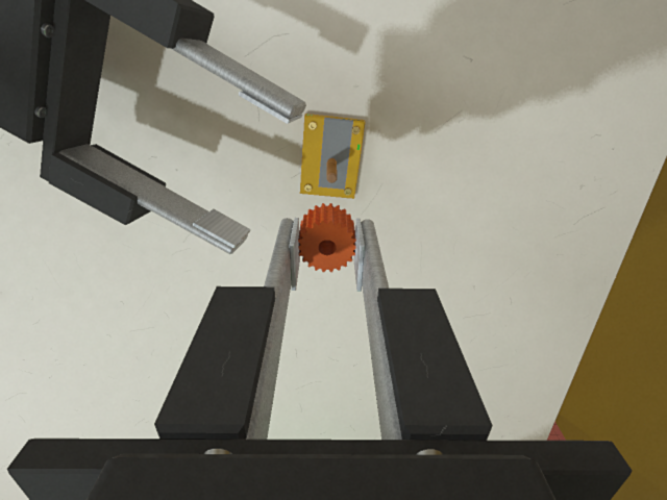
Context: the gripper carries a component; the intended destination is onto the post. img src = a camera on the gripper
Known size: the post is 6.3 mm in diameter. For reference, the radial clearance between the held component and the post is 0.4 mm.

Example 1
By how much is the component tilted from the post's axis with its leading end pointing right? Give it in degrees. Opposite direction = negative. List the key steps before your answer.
Leading end at (327, 228)
10 mm back along its center line: (327, 239)
If it were straight, that would be at (327, 239)
The difference has a component of 0.0 px right
At about 2.43 px/mm, that's 0.0 / 2.43 = 0.0 mm
Its back end leans asin(0.0 / 10) = 0° that way
Answer: 0
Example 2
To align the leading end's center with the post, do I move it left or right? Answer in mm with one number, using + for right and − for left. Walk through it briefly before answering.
Leading end at (327, 228), post at (331, 178)
Gap along the axis ≈ 63.5 mm
Pushed straight on, it lands at (328, 178)
Its miss has a component of 3.9 px left
Scale that way ≈ 1.71 px/mm
Offset = 3.9 / 1.71 = 2.3 mm
Answer: 2.3
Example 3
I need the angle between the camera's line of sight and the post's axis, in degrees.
19
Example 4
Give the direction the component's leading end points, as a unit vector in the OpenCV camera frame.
[-0.01, -0.51, 0.86]
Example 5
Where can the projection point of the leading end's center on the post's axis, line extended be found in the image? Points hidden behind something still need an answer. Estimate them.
(332, 227)
